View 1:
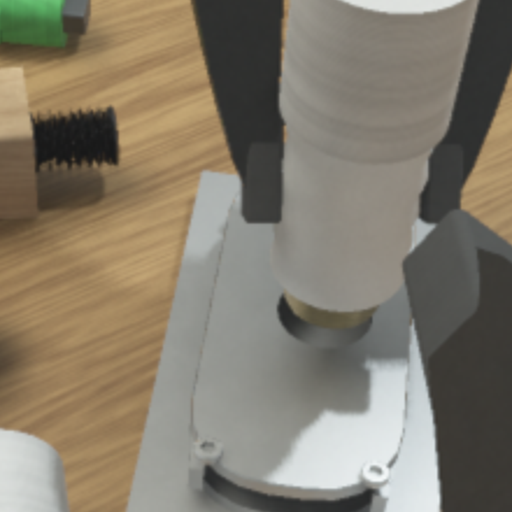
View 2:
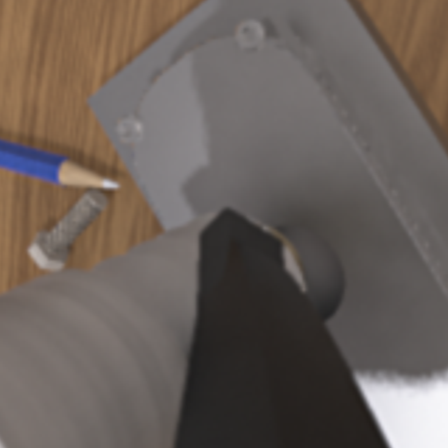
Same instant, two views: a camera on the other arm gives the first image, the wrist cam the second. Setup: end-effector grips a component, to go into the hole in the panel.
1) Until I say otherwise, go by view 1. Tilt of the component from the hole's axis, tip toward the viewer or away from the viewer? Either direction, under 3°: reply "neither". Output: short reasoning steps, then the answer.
If it were straight, the component would be seen about 44° from end-on
It's seen about 43° from end-on
Its rear end leans 44 - 43 = 1° toward the viewer, so its tip points away from the viewer
=> neither
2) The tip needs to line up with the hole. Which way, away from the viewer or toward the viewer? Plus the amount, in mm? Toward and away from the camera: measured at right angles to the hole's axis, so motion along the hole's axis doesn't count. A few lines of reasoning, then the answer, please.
View 1: tip at (331, 294), hole at (325, 312)
View 2: tip at (254, 275), hole at (293, 277)
Let g be the gap along the axis, d the offset away from view 1's camera, and s the offset to the right in view 1
s ≈ 0.8 mm
In view 1 it looks 4.0 mm out along the axis: 0.69 g + 0.73 d = 4.0
In view 2 it looks -4.9 mm across the axis (down is positive): 0.99 d - 0.17 s = -4.9
Solving: g = 10.9 mm, d = -4.8 mm
=> 4.8 mm away
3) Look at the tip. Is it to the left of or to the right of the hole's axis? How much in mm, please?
0.8 mm right
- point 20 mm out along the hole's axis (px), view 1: (335, 247)
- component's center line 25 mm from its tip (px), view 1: (346, 209)
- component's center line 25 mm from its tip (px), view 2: (187, 319)
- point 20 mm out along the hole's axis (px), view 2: (250, 312)
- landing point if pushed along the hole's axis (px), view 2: (277, 258)
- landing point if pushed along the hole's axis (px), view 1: (326, 328)
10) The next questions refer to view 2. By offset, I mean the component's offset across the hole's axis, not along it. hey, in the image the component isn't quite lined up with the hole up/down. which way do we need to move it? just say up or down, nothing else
down
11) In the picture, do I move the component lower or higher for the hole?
Move it lower in the picture.
